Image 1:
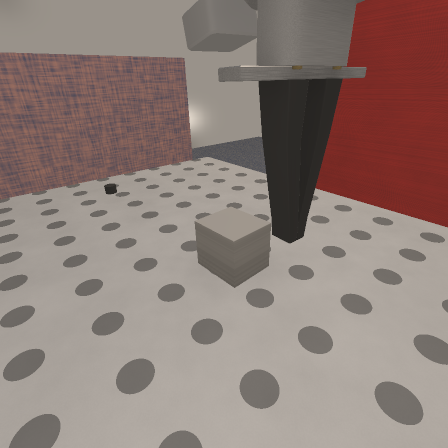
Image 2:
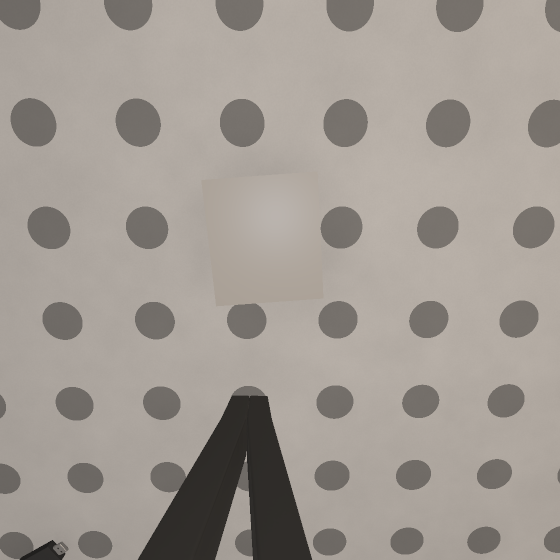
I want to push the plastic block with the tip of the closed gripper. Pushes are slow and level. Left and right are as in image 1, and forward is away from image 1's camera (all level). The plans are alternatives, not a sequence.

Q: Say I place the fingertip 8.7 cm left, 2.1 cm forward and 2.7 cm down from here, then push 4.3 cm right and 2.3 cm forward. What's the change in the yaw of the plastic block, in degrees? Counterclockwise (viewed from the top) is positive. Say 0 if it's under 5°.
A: 7

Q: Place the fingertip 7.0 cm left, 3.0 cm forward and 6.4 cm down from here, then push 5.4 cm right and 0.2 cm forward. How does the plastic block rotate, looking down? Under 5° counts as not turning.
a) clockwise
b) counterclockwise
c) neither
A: b

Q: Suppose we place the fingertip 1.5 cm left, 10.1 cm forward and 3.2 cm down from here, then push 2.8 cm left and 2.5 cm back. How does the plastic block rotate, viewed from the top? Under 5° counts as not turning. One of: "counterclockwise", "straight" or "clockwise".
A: counterclockwise
